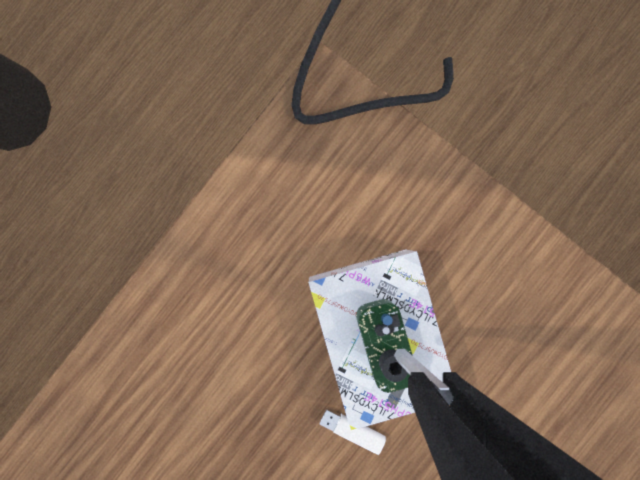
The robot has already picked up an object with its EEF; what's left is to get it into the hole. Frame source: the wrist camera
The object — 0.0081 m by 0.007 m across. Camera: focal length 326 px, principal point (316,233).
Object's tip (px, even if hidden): (400,354)
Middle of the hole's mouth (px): (395,368)
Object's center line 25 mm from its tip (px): (416,369)
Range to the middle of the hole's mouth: 22.1 cm
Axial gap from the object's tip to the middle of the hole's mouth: 12 mm
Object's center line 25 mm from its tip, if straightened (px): (413,373)
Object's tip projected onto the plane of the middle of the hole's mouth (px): (395,347)

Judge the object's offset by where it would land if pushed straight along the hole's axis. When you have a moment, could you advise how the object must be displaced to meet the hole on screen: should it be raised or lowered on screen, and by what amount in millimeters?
Lowered, 13 mm

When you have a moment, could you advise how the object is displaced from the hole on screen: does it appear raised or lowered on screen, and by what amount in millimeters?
Raised, 13 mm

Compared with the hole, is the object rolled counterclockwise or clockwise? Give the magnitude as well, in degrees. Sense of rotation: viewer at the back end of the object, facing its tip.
16° clockwise

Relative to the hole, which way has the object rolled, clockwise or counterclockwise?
Clockwise

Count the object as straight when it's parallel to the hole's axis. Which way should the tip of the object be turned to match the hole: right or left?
Right

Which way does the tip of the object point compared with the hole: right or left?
Left

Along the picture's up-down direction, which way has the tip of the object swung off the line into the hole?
Downward

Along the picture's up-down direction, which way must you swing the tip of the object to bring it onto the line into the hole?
Upward
